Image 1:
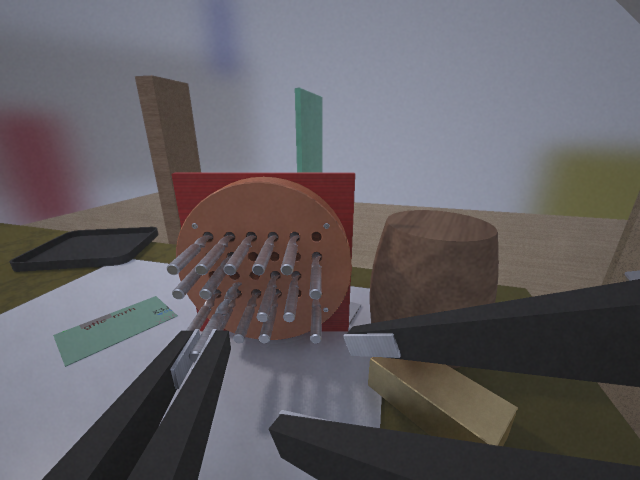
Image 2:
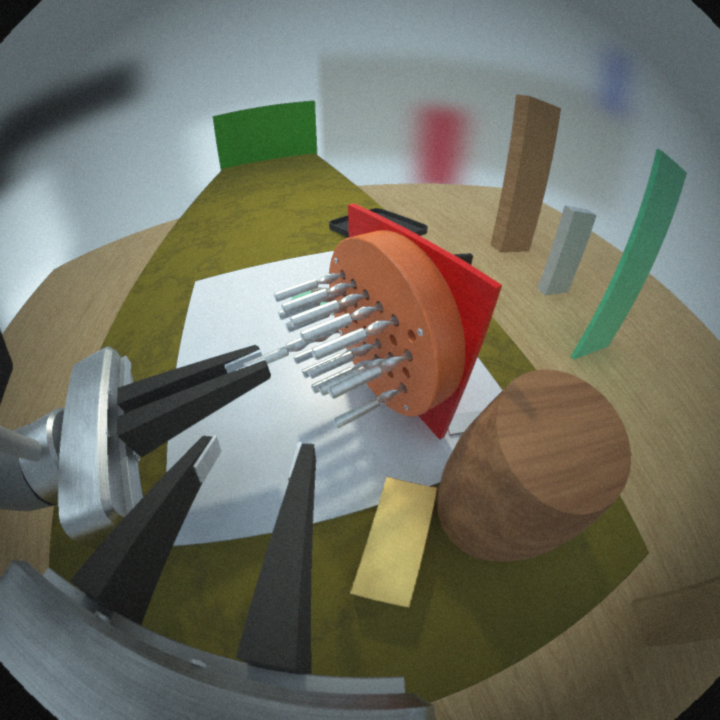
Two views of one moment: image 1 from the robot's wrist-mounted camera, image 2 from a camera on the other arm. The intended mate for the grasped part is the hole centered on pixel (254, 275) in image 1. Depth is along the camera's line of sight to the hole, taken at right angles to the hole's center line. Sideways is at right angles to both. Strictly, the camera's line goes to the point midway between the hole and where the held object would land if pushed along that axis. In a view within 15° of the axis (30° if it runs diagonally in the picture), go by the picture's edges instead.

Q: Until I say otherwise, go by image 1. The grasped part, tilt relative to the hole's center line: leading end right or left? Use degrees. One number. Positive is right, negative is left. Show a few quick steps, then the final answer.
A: Leading end at (237, 284)
50 mm back along its center line: (210, 331)
If it were straight, that would be at (210, 332)
The difference has a component of 0.7 px left
At about 1.97 px/mm, that's 0.7 / 1.97 = 0.4 mm
Its back end leans asin(0.4 / 50) = 0° that way
Answer: 0

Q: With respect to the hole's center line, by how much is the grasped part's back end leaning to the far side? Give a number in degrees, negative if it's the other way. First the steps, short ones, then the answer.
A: If it were straight, the grasped part would be seen about 34° from end-on
It's seen about 33° from end-on
Its back end leans 34 - 33 = 1° to the near side, so its leading end points to the far side
Answer: -1
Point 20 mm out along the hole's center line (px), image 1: (248, 289)
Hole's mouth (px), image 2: (365, 331)
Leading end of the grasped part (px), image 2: (337, 330)
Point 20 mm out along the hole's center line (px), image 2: (341, 341)
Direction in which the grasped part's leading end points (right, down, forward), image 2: [0.84, -0.37, 0.39]
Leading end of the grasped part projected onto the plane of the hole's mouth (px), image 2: (360, 321)
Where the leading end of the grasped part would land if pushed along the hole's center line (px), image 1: (244, 271)

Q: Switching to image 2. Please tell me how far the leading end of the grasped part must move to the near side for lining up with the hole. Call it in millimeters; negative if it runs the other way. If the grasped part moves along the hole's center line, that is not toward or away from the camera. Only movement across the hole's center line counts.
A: 3.0

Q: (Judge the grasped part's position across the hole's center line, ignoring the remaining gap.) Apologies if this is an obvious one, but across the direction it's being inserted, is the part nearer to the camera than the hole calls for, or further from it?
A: further
